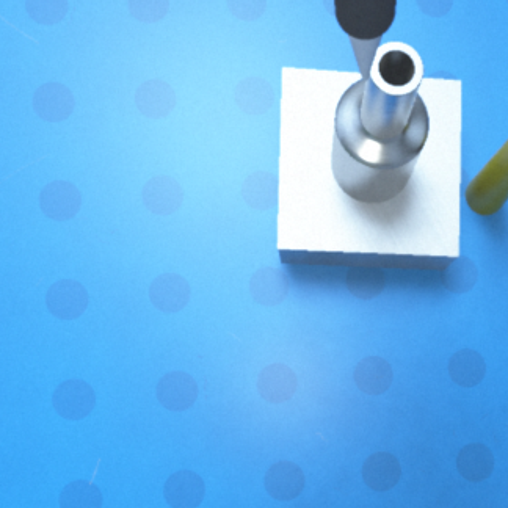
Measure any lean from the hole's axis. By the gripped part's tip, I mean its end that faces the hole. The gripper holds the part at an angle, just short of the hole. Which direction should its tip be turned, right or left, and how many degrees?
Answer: Left, 5 degrees
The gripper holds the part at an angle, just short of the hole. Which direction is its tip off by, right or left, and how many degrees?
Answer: Right, 5 degrees
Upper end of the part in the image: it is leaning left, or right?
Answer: left
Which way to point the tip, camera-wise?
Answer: Toward the camera.
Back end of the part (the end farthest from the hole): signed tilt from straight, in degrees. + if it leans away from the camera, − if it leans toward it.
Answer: -3°
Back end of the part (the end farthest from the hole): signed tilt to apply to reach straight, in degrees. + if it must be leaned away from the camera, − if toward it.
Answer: 3°
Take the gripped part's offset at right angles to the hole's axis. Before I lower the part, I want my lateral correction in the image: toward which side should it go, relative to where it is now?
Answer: The right.
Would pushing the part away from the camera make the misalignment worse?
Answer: No
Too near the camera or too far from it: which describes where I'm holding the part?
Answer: Too near the camera.
